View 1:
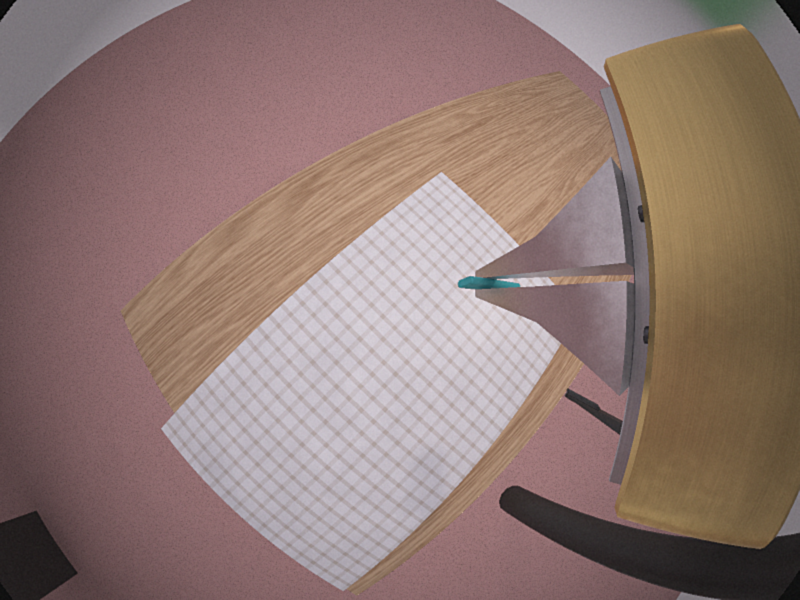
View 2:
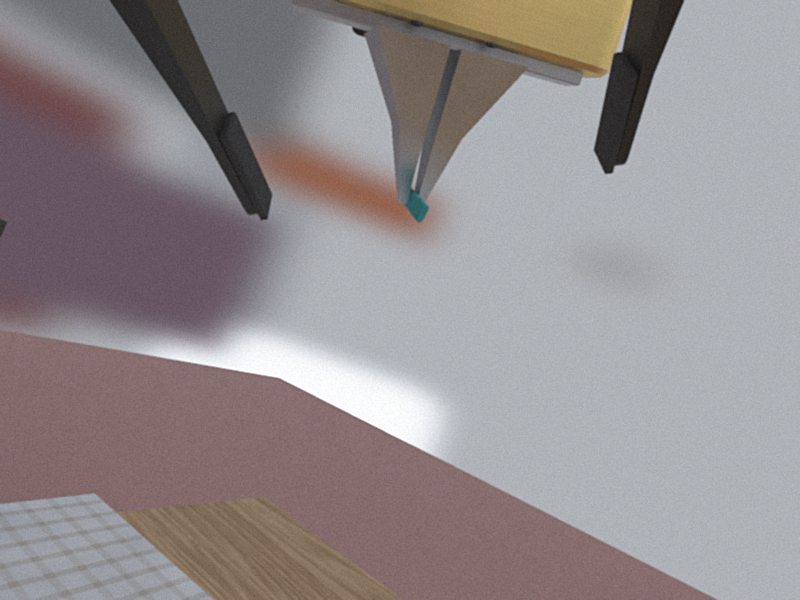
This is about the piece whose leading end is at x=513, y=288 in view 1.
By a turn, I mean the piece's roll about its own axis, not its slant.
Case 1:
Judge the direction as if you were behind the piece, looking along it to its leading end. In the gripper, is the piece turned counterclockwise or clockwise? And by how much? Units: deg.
Counterclockwise, 15°
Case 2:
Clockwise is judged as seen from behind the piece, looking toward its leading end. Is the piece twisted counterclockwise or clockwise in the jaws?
Counterclockwise
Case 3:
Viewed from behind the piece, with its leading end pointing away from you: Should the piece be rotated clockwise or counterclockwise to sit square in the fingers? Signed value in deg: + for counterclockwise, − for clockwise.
-15
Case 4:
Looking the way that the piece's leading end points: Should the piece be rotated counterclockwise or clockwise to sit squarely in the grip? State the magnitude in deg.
Clockwise, 15°
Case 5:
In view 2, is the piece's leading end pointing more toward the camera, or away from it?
Toward
